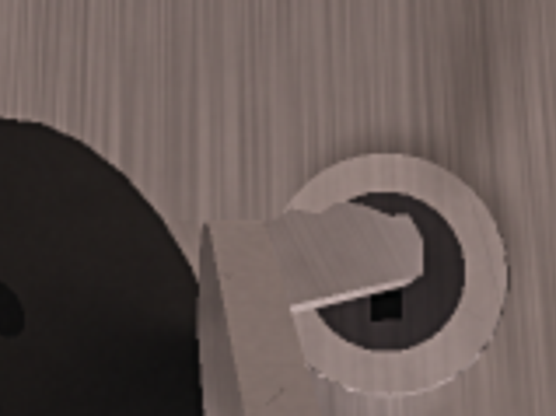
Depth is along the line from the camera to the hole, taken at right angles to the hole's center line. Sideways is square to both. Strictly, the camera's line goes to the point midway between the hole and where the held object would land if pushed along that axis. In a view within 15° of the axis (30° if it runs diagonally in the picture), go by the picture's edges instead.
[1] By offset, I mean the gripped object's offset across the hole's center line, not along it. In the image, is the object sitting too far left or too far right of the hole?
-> Right
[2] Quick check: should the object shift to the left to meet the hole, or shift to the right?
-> It should shift to the left.
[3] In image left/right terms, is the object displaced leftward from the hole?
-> No
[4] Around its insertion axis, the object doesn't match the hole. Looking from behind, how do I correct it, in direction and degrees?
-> Clockwise by 24°
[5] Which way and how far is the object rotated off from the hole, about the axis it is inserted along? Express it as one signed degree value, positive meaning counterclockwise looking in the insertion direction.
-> +24°
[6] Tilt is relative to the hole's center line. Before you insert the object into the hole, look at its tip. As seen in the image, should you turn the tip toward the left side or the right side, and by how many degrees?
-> The left side, 29 degrees
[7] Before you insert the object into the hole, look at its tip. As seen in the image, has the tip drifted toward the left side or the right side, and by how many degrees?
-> The right side, 29 degrees
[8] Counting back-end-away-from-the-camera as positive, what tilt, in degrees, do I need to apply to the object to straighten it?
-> 7 degrees
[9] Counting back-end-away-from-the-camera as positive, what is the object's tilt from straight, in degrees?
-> -7 degrees
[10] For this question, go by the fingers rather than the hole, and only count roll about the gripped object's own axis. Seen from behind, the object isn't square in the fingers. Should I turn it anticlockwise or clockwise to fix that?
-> clockwise
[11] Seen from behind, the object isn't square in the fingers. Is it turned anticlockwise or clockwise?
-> anticlockwise
